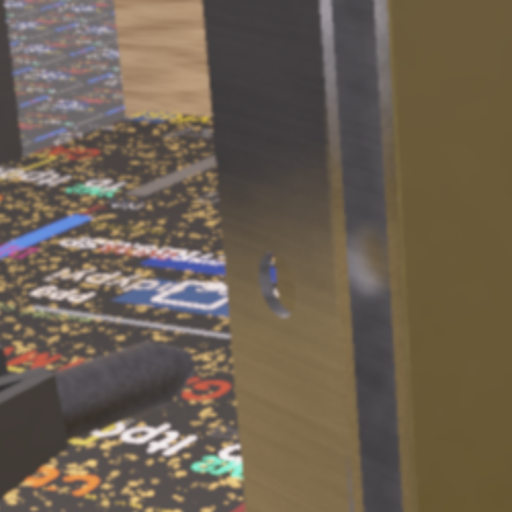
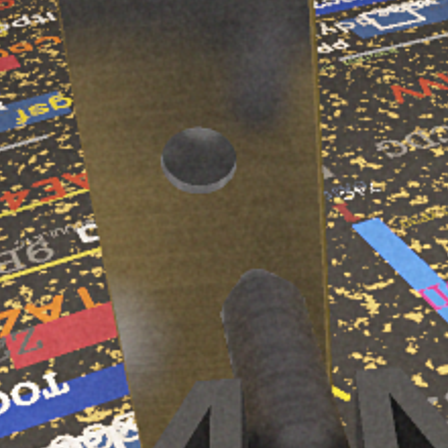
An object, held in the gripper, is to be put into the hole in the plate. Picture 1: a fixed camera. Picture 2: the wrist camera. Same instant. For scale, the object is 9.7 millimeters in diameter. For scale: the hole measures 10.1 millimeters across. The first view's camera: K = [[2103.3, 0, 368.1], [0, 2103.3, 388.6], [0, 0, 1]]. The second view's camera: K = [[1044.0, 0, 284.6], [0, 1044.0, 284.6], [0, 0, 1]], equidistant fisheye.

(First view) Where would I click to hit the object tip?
[187, 362]
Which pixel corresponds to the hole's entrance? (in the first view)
[277, 284]
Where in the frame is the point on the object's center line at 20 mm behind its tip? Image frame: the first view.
[74, 402]
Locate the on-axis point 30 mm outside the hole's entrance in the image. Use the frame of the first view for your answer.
[103, 331]
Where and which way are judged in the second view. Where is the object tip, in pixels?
[256, 282]
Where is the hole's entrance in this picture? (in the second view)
[198, 161]
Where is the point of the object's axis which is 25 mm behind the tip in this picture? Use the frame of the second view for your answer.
[292, 425]
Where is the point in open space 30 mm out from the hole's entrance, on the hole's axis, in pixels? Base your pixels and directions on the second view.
[189, 296]
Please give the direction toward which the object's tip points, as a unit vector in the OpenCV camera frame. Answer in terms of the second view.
[-0.17, -0.57, 0.80]
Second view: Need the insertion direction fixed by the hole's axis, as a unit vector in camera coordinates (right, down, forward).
[-0.04, -0.59, 0.81]
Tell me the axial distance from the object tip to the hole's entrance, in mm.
20.7 mm
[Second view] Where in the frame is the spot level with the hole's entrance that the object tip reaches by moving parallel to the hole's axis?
[254, 192]
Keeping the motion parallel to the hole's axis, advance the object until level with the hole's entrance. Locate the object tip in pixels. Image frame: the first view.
[305, 328]
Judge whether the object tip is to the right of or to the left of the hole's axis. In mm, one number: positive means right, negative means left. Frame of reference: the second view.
7.5
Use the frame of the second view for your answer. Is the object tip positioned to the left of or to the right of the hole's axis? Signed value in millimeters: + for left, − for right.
-7.5
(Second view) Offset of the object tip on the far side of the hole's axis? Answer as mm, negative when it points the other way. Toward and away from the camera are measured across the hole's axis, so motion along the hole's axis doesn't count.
4.6
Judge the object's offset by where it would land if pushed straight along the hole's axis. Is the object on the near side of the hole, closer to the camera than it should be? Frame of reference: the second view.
No
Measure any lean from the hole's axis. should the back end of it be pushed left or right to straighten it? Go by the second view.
left
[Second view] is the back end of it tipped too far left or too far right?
right
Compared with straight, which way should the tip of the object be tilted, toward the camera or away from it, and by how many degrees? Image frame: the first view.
Toward the camera, 7°
